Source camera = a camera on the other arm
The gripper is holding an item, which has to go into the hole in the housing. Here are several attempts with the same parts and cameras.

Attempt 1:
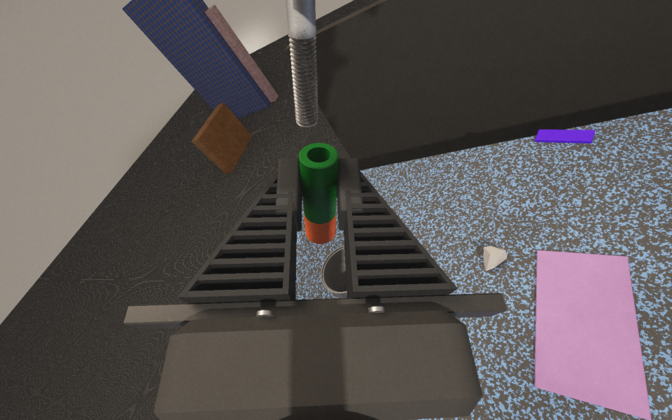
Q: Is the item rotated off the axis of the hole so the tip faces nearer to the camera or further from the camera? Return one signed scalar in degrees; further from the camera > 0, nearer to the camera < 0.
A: 0
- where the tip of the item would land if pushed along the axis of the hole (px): (308, 153)

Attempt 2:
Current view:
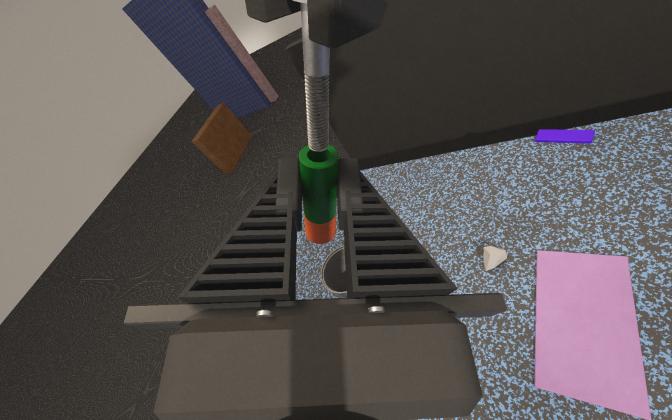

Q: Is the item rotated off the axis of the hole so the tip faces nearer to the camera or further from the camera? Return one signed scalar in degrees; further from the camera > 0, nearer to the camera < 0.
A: 0
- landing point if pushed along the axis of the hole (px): (318, 154)

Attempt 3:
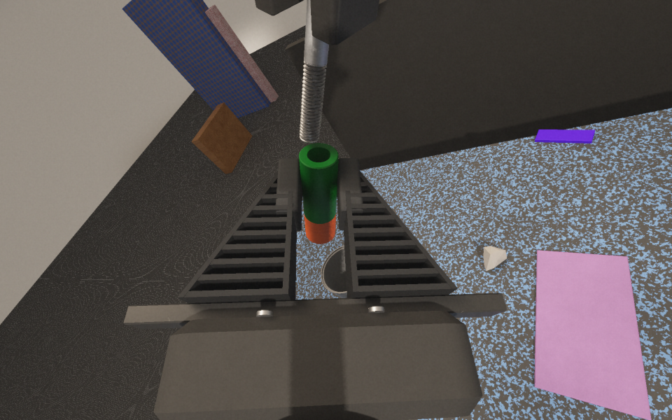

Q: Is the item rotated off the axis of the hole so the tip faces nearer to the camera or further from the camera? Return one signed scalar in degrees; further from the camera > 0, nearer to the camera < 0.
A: -6
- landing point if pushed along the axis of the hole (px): (309, 144)

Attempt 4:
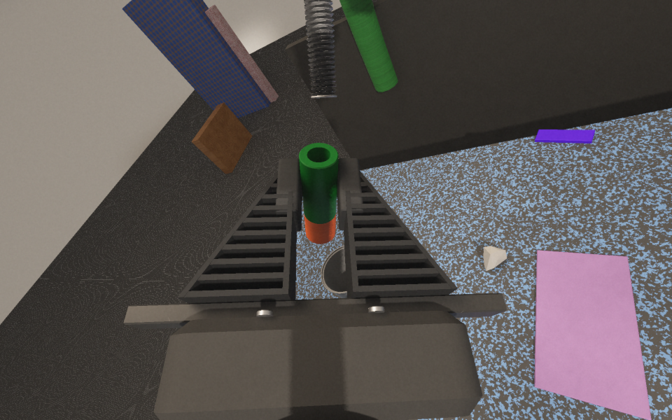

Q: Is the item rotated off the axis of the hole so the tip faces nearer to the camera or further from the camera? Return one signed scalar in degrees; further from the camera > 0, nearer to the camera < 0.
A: -30
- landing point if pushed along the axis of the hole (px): (324, 171)
